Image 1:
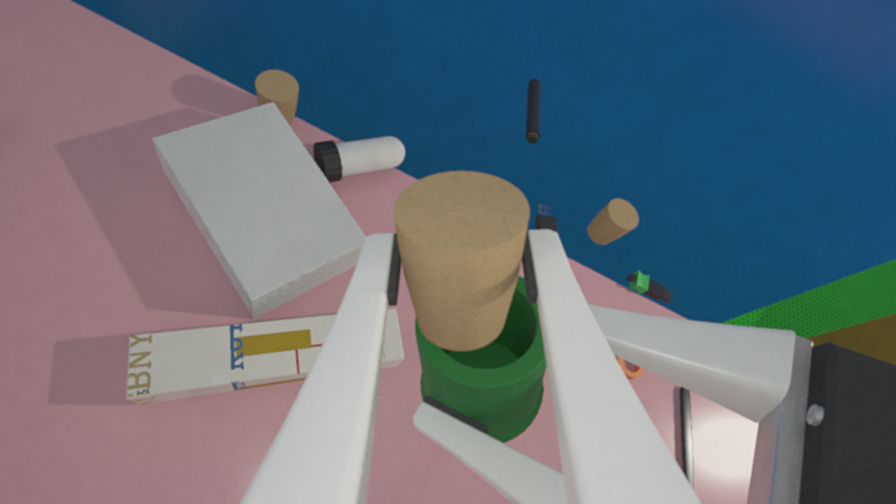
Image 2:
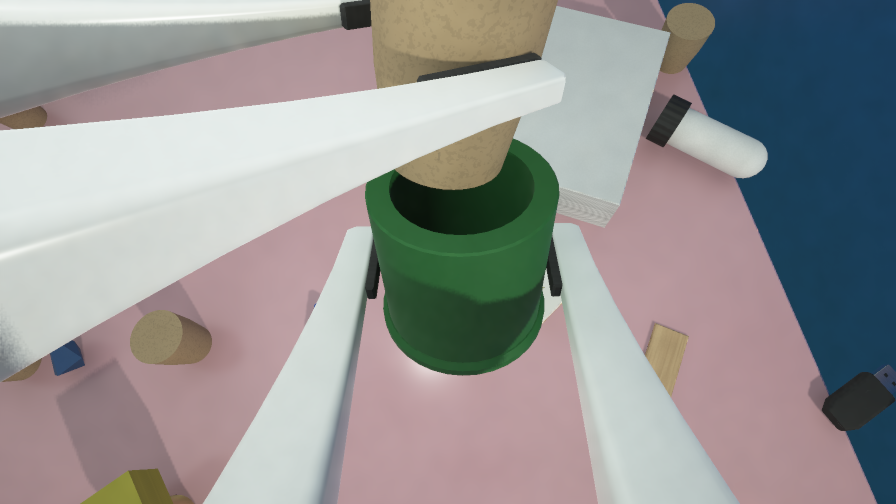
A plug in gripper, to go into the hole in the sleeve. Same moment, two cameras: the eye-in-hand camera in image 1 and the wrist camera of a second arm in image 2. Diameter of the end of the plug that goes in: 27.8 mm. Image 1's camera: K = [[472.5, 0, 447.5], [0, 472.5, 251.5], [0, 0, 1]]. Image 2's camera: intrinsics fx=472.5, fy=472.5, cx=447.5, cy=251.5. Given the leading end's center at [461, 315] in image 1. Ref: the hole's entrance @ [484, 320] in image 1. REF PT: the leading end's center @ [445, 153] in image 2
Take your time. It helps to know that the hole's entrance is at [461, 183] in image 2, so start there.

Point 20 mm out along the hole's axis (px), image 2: [459, 88]
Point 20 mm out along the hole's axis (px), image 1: [486, 276]
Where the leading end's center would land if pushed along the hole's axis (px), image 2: [445, 166]
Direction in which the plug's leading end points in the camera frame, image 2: [-0.10, 0.71, 0.70]
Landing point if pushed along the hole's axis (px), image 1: [461, 321]
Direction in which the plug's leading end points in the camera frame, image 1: [0.02, 0.75, 0.66]

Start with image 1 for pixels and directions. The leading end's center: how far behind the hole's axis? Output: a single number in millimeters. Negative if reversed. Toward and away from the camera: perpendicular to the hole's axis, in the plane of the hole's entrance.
-0.3

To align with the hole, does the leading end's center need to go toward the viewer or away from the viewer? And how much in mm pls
Away, 0.3 mm
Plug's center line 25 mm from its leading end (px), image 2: [460, 22]
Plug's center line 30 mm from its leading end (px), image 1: [461, 227]

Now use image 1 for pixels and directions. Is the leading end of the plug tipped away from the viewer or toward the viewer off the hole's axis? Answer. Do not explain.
Toward

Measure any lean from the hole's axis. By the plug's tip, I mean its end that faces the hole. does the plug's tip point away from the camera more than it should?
no

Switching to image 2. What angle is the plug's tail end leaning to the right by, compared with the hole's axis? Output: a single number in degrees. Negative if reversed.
8

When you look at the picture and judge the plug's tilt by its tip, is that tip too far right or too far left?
The tip is too far left.
